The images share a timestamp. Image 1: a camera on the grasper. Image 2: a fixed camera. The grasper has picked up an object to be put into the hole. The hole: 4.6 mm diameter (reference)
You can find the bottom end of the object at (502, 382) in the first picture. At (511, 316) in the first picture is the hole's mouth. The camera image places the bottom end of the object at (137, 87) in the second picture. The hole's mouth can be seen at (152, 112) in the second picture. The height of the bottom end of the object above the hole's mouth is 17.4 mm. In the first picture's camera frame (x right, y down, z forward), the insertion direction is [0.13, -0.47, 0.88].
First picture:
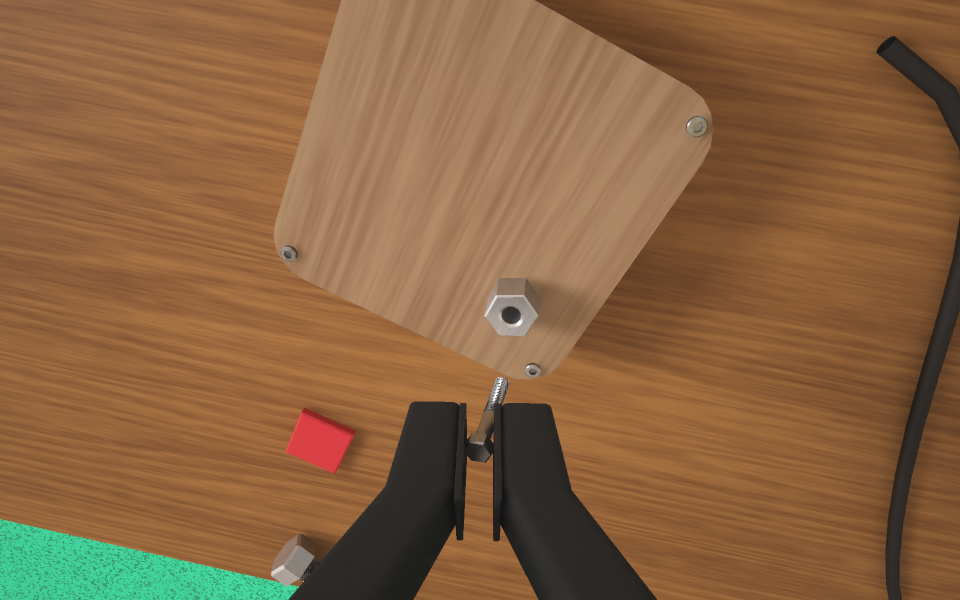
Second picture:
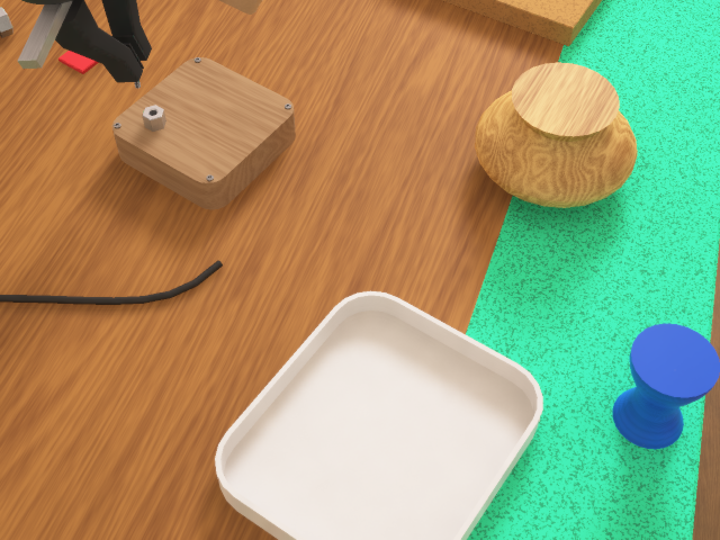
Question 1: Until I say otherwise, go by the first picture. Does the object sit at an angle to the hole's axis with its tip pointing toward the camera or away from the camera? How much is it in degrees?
Toward, 1°
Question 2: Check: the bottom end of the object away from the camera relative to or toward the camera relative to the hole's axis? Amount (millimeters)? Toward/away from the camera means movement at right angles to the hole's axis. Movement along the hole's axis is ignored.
Away, 5.6 mm
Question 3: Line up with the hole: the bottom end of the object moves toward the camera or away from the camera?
Toward
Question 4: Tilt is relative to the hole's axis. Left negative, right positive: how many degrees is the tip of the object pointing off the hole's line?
7°
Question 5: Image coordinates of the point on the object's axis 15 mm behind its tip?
(484, 430)
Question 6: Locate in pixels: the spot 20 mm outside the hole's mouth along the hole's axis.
(503, 367)
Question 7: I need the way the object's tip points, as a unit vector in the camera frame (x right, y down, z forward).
[0.25, -0.46, 0.85]
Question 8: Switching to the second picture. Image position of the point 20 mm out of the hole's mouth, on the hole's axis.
(146, 85)
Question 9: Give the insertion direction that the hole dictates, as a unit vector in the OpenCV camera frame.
[0.00, 0.60, 0.80]
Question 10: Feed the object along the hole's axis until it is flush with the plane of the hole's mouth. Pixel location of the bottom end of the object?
(143, 110)
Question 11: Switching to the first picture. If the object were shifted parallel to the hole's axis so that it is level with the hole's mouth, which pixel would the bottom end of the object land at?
(509, 337)
